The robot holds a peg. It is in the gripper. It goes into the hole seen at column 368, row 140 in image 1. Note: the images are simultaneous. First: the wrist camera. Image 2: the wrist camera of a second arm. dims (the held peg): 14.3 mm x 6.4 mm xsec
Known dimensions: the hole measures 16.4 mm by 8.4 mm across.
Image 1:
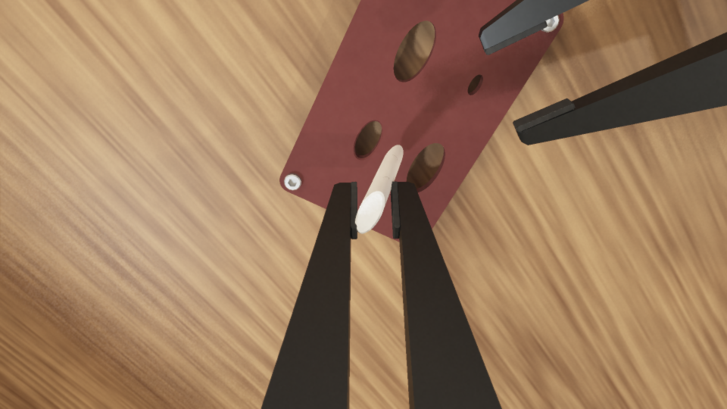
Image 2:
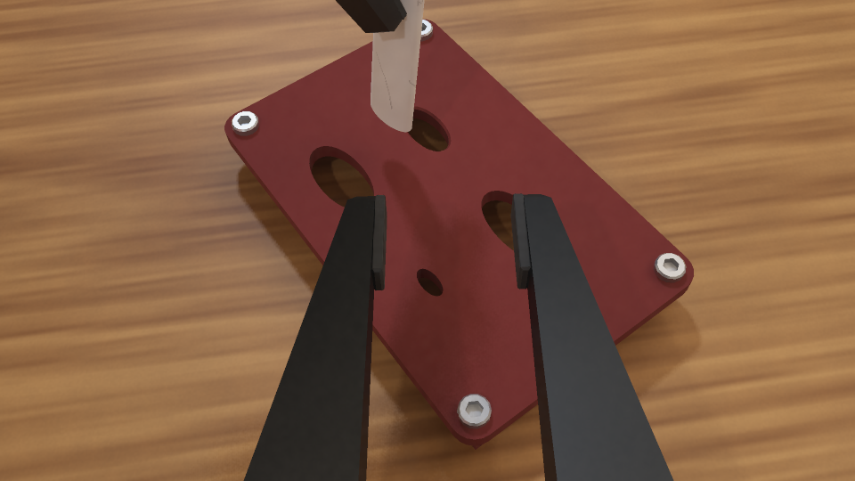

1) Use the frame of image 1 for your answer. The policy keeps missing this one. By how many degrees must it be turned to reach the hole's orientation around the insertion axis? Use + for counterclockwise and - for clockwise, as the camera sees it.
-2°
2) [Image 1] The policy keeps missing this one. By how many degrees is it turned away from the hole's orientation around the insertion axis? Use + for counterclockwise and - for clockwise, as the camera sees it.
2°
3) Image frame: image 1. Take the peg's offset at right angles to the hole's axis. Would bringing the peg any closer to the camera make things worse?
No
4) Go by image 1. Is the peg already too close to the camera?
No
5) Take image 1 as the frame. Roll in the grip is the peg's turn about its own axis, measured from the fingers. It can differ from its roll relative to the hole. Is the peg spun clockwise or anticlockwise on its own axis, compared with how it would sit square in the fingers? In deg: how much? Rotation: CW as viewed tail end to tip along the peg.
26 deg clockwise
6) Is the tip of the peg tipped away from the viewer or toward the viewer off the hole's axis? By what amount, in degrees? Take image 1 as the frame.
3 deg away
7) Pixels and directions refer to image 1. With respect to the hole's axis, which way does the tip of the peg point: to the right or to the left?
right
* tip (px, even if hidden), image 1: [391, 161]
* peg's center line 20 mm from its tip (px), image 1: [384, 179]
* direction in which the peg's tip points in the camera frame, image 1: [0.18, -0.38, 0.91]
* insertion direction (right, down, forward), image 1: [0.01, -0.42, 0.91]
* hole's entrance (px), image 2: [425, 128]
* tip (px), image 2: [390, 115]
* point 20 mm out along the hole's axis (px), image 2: [423, 73]
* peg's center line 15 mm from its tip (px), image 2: [394, 65]
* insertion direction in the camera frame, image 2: [0.02, 0.54, 0.84]
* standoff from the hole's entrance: 11.8 mm
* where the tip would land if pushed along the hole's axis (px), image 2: [393, 146]
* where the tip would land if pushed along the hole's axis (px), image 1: [390, 151]
